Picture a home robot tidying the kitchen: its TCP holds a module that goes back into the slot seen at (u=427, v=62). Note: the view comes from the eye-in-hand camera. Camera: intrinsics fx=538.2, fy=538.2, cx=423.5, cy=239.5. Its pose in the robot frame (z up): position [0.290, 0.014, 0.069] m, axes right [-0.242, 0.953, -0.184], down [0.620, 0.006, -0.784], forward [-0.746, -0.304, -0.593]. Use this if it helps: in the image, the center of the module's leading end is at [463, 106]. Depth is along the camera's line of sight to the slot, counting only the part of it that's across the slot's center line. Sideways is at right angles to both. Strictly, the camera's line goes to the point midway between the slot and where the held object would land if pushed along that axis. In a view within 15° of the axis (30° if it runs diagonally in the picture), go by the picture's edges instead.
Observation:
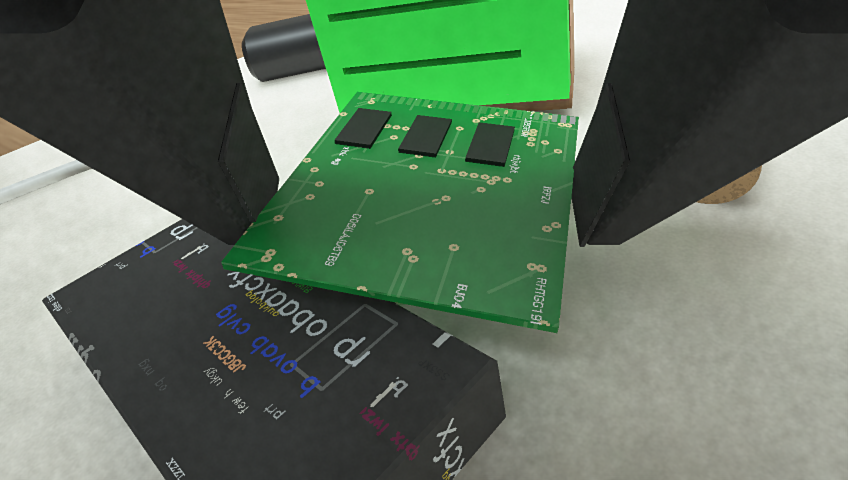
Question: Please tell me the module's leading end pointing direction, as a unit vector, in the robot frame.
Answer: [-1.00, 0.02, 0.02]
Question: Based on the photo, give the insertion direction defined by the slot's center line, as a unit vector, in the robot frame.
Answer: [-1.00, -0.01, 0.00]
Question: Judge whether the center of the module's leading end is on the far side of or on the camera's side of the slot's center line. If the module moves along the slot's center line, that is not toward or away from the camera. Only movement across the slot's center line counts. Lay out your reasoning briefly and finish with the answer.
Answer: Leading end at [463, 106], slot at [427, 62]
Gap along the axis ≈ 31.6 mm
Pushed straight in, it lands at [483, 57]
Its miss has a component of 32.0 px towards the camera
Scale that way ≈ 3.37 px/mm
Offset = 32.0 / 3.37 = 9.5 mm
Answer: Camera's side
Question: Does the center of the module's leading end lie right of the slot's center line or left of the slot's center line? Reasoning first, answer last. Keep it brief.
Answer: Leading end at [463, 106], slot at [427, 62]
Gap along the axis ≈ 31.6 mm
Pushed straight in, it lands at [483, 57]
Its miss has a component of 47.4 px right
Scale that way ≈ 3.52 px/mm
Offset = 47.4 / 3.52 = 13.5 mm
Answer: Right
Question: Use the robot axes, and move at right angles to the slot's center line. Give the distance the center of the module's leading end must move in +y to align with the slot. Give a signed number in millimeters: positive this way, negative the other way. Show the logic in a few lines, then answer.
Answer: Move right ≈ -13.5 mm, along [-0.01, 0.81, -0.58]
Move away from the camera ≈ 9.5 mm, along [0.00, -0.58, -0.81]
y: -13.5 × 0.81 + 9.5 × -0.58 = -16.4 mm
Answer: -16.4
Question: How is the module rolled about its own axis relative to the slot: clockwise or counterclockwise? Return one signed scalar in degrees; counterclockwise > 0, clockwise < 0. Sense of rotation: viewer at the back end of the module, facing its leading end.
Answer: -11
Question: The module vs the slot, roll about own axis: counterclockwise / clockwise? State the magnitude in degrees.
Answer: Clockwise, 11°
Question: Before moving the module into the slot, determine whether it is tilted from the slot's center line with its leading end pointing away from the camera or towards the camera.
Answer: Towards
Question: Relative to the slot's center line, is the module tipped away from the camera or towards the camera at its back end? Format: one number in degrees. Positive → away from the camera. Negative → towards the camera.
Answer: 2
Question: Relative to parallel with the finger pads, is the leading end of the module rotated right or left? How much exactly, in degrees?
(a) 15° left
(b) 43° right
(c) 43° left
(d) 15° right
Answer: d
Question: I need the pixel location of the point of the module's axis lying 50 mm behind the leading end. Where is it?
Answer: [404, 239]
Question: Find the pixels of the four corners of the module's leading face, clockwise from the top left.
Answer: [360, 91], [575, 116], [574, 122], [360, 97]
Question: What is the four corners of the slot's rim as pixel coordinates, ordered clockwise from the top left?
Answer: [342, 67], [520, 49], [520, 57], [344, 74]
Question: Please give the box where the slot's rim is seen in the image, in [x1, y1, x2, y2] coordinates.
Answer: [342, 49, 520, 74]
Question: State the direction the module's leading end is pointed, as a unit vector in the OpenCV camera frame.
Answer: [0.25, -0.63, 0.73]
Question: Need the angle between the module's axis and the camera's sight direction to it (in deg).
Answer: 29°
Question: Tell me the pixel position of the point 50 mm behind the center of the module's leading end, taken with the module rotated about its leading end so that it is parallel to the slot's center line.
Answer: [410, 235]
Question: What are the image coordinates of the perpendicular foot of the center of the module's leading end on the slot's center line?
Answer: [398, 110]
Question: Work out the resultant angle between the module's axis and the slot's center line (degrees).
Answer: 2°
